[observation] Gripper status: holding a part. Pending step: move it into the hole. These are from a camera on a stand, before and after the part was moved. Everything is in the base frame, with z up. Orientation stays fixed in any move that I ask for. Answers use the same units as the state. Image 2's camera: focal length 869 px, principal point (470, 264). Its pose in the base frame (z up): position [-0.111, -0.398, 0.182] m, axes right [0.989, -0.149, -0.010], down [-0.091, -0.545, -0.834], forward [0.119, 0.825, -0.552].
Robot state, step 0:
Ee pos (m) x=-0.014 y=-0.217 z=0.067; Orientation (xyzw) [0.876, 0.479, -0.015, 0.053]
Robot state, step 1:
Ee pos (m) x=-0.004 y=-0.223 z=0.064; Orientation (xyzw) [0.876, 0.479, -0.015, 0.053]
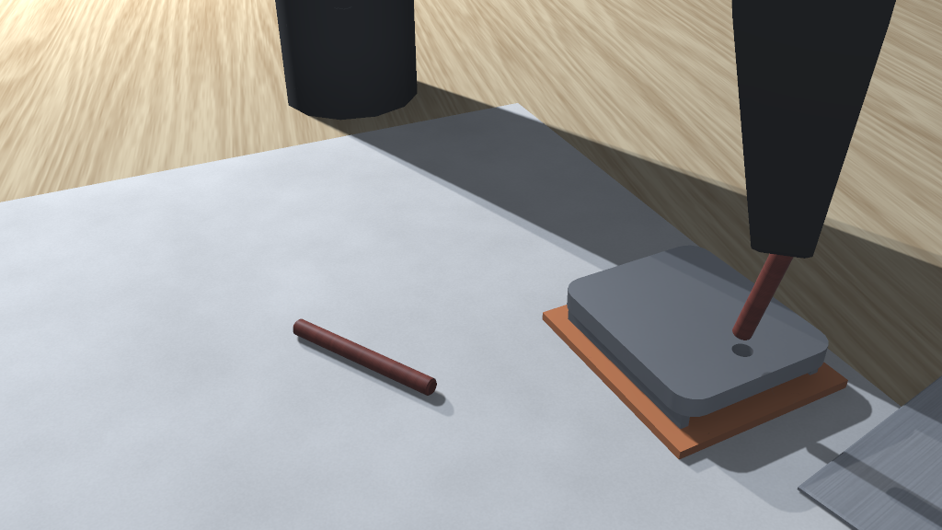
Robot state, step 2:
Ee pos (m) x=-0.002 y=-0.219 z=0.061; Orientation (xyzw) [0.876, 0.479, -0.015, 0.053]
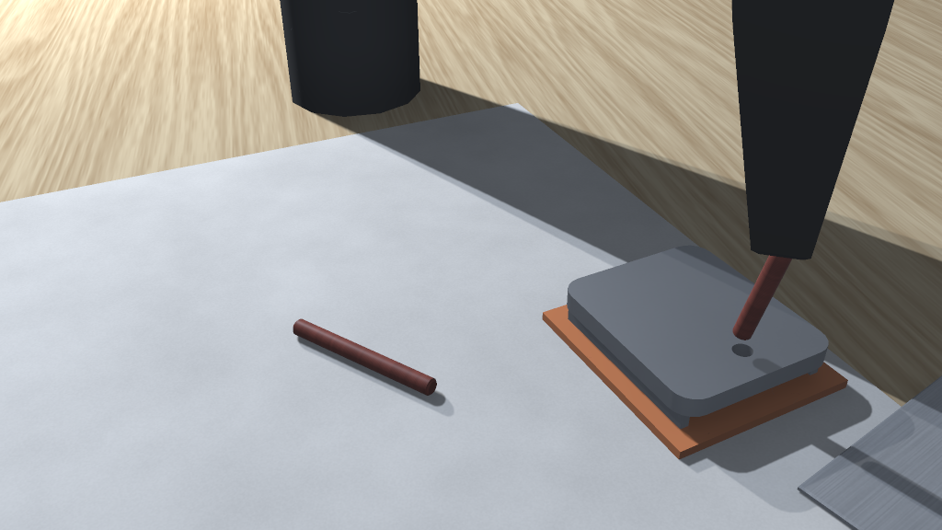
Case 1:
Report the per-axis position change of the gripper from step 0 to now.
x=0.012 y=-0.002 z=-0.006
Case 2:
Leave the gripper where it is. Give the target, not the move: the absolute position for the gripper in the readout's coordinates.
x=-0.002 y=-0.219 z=0.061
